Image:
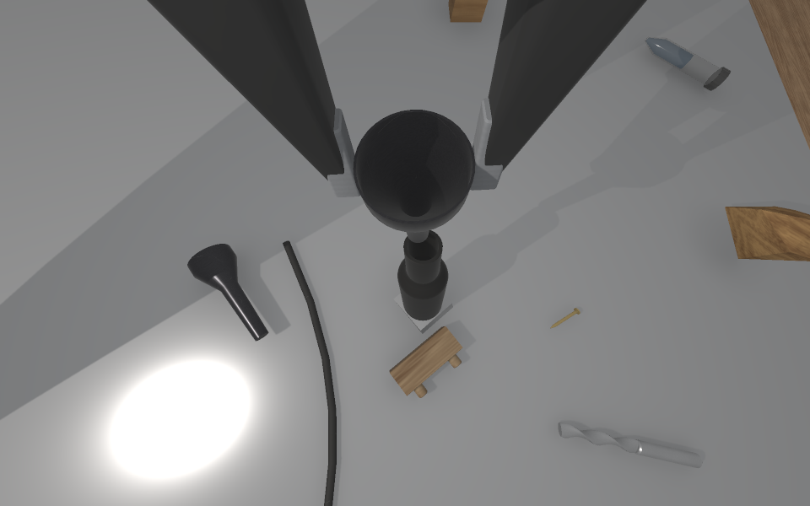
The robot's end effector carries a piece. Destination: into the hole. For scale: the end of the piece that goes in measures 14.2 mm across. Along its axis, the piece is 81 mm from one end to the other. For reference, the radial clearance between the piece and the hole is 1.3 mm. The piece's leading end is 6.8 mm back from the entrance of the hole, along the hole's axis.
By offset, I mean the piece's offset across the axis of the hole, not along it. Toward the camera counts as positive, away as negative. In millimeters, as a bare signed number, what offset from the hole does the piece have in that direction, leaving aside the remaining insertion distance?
-4.9

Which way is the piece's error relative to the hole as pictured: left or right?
Left

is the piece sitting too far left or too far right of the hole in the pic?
too far left

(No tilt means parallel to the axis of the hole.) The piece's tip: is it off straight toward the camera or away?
Away, by 11°.

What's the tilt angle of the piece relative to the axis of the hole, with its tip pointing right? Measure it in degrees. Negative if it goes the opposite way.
0

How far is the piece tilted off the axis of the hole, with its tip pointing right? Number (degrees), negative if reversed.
0
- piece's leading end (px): [417, 232]
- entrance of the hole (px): [423, 246]
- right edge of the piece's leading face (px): [428, 232]
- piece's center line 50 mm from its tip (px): [415, 200]
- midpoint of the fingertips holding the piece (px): [414, 183]
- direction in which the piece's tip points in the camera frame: [0.07, 0.18, 0.98]
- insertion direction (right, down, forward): [0.06, 0.37, 0.93]
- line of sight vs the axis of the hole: 23 degrees
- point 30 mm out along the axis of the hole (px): [423, 220]
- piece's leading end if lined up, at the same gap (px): [423, 240]
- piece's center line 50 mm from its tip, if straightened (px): [416, 176]
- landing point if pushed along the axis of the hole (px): [417, 237]
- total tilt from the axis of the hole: 11 degrees
